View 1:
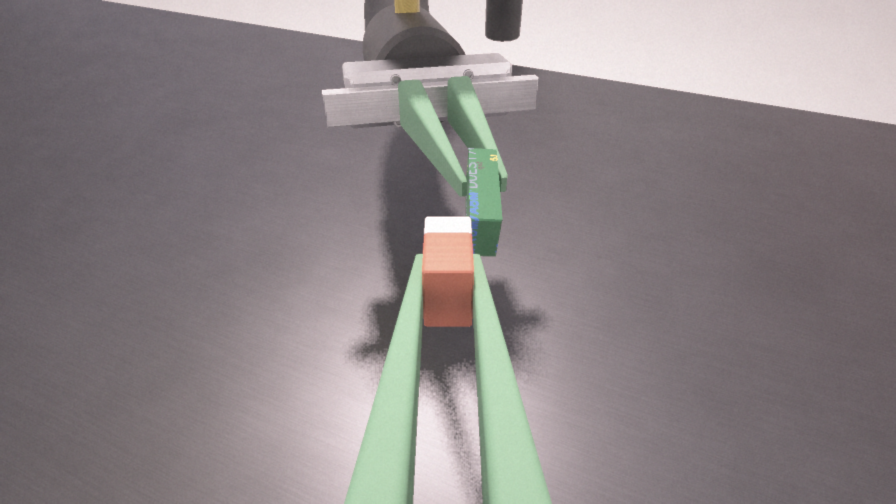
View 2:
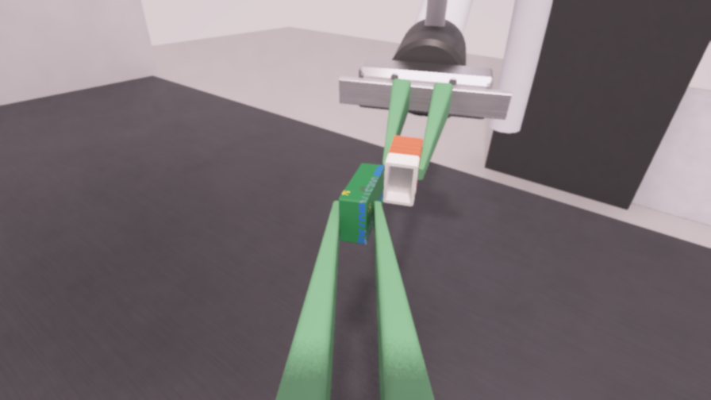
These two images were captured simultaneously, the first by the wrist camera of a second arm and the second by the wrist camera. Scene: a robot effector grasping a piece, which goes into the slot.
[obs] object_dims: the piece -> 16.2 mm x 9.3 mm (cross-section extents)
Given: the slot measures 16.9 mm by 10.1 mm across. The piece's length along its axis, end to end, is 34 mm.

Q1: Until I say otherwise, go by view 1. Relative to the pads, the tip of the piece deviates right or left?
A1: Left
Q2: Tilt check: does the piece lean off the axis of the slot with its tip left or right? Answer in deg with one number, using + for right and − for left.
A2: -2
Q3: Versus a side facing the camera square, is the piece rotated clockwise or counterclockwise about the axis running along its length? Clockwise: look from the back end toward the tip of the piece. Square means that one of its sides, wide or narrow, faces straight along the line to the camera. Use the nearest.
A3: Counterclockwise
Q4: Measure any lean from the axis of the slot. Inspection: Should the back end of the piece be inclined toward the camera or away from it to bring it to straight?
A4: The back end should be inclined 10° away from the camera.
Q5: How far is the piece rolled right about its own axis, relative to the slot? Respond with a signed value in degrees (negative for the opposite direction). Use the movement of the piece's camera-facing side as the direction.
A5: +3
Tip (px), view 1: (483, 239)
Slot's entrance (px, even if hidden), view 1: (448, 244)
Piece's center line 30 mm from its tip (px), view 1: (480, 174)
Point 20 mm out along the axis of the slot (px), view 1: (448, 208)
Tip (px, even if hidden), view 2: (373, 182)
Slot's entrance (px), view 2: (399, 184)
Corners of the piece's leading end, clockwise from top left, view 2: (363, 164), (383, 165), (382, 200), (362, 198)
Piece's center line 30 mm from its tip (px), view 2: (355, 216)
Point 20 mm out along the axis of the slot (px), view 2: (391, 215)
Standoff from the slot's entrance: 1.8 mm
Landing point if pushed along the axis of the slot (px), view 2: (373, 180)
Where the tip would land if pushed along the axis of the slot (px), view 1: (483, 243)
